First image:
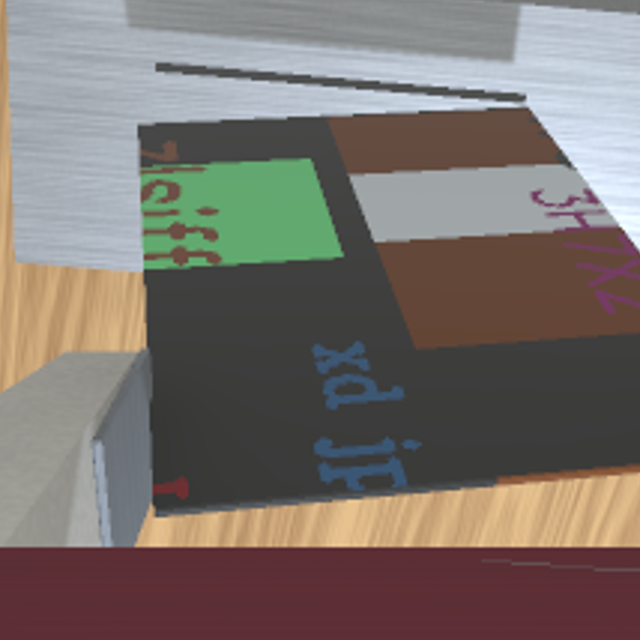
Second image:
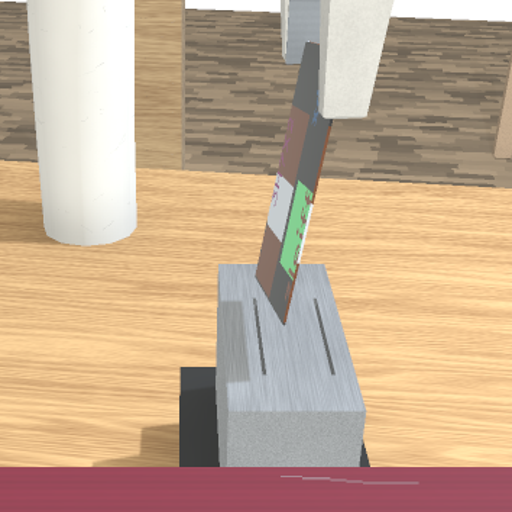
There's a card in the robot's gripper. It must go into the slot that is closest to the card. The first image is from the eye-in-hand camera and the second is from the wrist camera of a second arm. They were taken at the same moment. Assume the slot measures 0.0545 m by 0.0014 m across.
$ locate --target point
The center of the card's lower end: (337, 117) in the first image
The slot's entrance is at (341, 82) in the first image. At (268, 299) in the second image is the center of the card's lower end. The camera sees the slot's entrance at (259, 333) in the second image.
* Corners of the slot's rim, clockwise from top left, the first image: (162, 62), (519, 93), (518, 102), (162, 72)
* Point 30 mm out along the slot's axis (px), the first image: (333, 115)
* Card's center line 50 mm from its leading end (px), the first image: (405, 284)
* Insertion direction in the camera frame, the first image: [0.00, -0.39, 0.92]
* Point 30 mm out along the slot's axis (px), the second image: (262, 258)
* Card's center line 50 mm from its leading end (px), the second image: (300, 158)
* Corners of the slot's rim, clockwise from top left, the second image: (252, 299), (256, 299), (266, 373), (262, 373)
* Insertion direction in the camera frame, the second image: [-0.02, 0.83, 0.55]
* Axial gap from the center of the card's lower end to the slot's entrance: 1.4 cm
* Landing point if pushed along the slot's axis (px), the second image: (266, 333)
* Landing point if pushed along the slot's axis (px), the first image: (340, 102)
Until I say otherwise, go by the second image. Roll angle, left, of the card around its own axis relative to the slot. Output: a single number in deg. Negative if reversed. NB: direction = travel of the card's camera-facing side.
-5
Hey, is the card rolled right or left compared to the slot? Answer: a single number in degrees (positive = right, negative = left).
+5
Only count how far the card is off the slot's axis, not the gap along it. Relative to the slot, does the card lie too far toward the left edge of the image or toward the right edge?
It lies too far toward the right edge.
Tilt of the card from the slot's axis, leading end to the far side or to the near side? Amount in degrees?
Near side, 12 deg
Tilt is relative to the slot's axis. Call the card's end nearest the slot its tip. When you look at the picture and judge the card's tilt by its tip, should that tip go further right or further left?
The tip should go further right.
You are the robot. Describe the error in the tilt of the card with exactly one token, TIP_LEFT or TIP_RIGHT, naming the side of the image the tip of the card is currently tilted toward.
TIP_LEFT
